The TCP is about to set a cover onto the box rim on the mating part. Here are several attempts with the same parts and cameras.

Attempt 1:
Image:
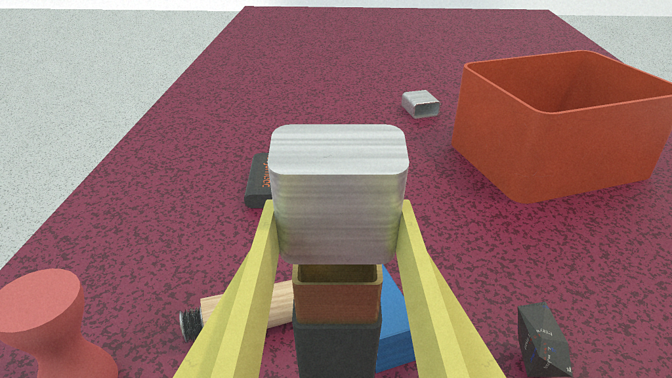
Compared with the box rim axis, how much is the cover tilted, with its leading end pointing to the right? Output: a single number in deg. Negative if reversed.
0

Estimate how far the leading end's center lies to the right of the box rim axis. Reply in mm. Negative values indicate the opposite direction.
0.0

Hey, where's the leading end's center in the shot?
(337,238)

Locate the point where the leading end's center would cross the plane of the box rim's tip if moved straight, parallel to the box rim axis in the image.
(337,266)

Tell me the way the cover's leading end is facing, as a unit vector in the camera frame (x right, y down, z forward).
[0.00, 0.71, 0.71]

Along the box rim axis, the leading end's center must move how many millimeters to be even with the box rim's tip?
11.1 mm

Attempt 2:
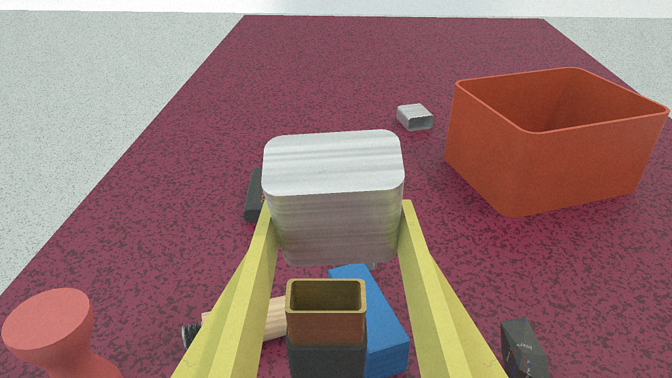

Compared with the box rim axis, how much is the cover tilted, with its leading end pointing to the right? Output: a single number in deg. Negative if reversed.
3

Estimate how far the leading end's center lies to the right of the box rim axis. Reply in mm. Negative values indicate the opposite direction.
3.7

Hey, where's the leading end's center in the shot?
(339,236)

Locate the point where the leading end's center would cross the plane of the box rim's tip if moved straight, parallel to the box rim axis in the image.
(338,298)

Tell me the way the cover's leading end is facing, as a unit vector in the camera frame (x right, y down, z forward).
[0.06, 0.60, 0.80]

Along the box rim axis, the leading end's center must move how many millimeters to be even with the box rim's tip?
27.6 mm

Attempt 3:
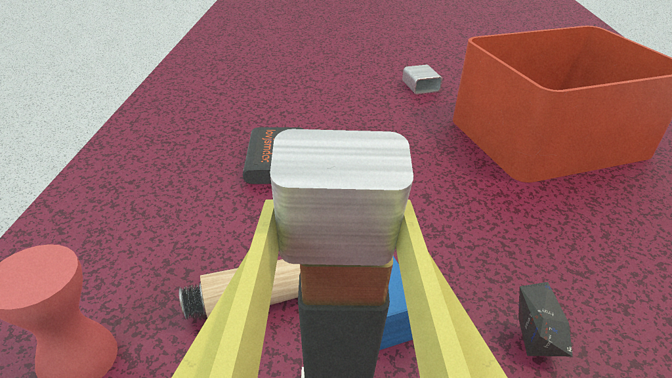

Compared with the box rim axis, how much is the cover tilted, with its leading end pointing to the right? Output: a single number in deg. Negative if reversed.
-1

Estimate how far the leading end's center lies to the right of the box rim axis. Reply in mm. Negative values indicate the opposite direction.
-2.5

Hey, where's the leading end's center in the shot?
(336,237)

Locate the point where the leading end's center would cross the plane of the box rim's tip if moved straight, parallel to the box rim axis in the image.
(336,248)

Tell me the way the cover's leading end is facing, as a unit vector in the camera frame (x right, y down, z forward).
[-0.03, 0.63, 0.78]

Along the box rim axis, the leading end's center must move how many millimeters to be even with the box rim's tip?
4.8 mm

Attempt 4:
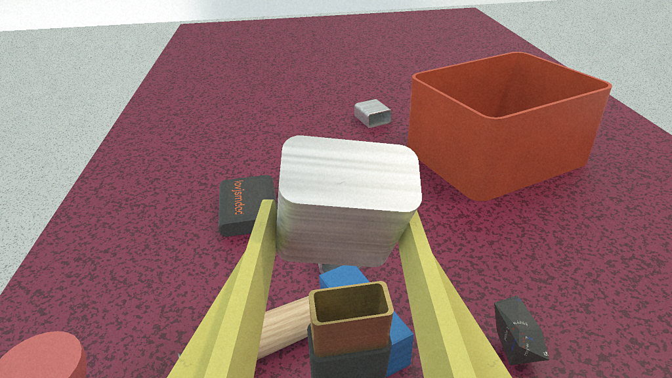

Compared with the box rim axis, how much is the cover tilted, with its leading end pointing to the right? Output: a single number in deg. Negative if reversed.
-8

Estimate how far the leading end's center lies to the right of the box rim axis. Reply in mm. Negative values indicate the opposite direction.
-5.2

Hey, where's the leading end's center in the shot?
(332,235)

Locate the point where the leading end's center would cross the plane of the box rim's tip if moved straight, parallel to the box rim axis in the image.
(332,296)

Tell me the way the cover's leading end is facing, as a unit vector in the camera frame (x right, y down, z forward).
[-0.13, 0.51, 0.85]

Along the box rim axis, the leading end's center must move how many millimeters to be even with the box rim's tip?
27.6 mm
